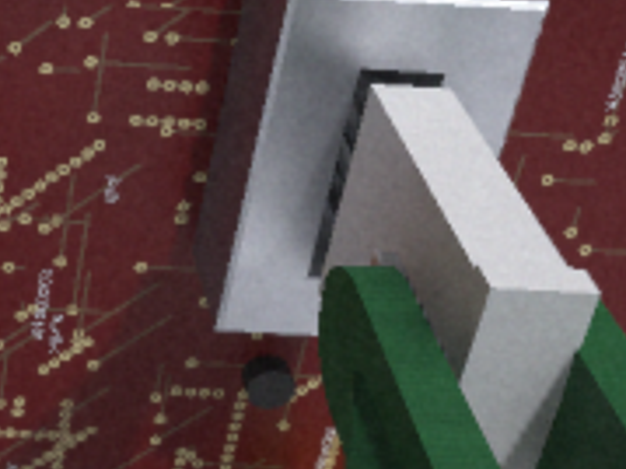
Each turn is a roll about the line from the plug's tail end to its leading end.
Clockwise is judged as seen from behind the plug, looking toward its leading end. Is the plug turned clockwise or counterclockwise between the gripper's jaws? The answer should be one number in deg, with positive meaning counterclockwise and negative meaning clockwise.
-4
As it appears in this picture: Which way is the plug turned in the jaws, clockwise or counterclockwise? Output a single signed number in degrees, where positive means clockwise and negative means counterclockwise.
4
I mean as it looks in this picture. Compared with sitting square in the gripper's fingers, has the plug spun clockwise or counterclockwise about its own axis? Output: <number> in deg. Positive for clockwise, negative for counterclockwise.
4
